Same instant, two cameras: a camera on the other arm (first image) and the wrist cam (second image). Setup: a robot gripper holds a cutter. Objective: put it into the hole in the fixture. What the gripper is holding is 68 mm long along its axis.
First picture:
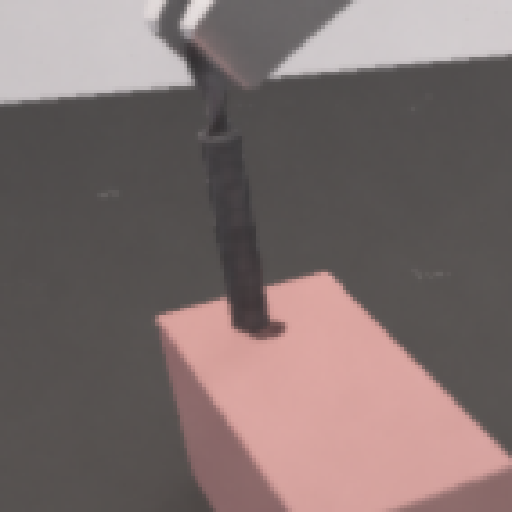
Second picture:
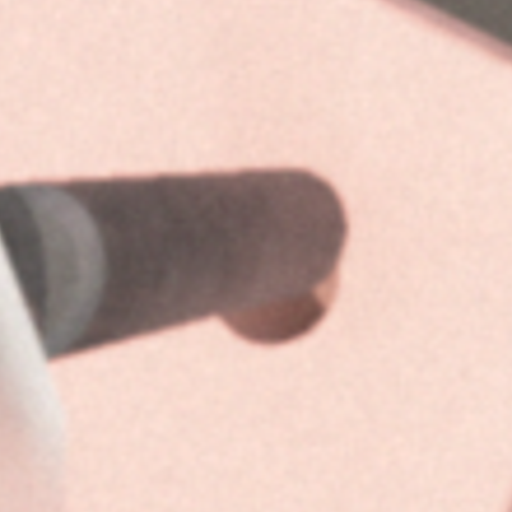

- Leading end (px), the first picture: [251, 326]
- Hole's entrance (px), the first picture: [267, 329]
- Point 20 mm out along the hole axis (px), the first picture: [244, 208]
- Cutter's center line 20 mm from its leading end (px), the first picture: [231, 203]
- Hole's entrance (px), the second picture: [274, 276]
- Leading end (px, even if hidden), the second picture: [288, 231]
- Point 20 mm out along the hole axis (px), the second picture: [118, 302]
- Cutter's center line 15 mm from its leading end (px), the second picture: [176, 249]
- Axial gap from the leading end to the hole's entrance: 1 mm
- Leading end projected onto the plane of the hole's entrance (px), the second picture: [296, 230]
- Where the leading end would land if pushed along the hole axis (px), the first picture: [253, 334]
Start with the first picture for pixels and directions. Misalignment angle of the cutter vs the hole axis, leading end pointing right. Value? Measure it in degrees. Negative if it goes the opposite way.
-1
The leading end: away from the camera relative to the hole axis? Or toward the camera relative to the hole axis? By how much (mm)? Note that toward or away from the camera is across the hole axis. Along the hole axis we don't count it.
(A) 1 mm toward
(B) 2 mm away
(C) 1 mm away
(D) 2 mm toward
A
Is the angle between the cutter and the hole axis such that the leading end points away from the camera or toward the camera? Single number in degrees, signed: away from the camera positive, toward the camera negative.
0
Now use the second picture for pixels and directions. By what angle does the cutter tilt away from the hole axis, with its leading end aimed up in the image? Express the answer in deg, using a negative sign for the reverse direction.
1
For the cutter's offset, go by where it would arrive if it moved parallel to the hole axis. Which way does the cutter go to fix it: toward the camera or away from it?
Away from the camera, 1 mm.
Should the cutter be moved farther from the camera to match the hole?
Yes
